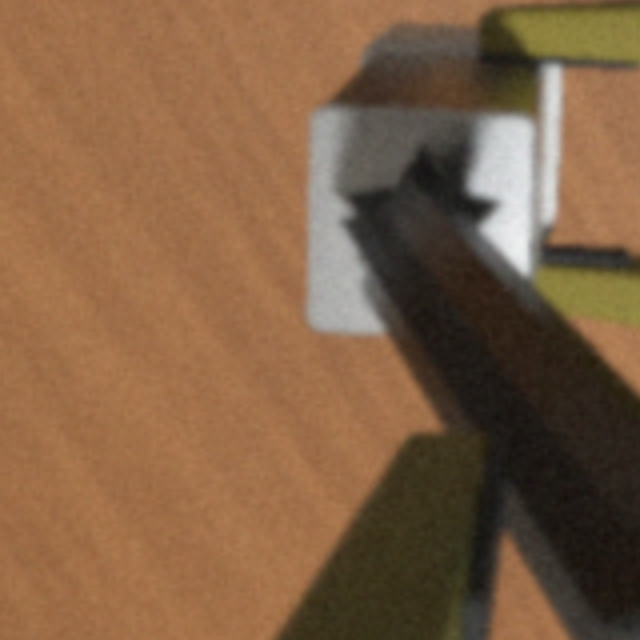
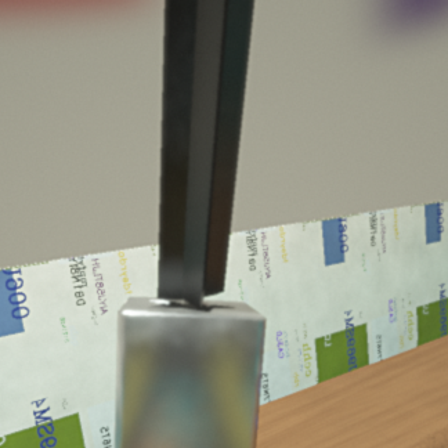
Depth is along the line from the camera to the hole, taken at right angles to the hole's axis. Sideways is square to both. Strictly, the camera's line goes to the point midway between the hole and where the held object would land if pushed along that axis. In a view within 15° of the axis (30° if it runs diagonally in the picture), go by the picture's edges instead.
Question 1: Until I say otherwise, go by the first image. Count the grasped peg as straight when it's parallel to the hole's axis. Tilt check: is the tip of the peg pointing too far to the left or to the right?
left
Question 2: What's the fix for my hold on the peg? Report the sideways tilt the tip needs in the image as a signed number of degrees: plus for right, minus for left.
18.8°
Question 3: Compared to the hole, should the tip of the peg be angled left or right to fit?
Right.
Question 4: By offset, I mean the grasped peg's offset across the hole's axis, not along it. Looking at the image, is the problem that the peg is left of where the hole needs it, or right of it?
It's left of it.
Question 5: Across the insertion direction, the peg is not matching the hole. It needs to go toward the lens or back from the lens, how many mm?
Toward the lens, 1 mm.
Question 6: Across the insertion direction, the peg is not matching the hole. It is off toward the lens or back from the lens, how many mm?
Back from the lens, 1 mm.
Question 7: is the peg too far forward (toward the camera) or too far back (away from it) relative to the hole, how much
too far back, 1 mm
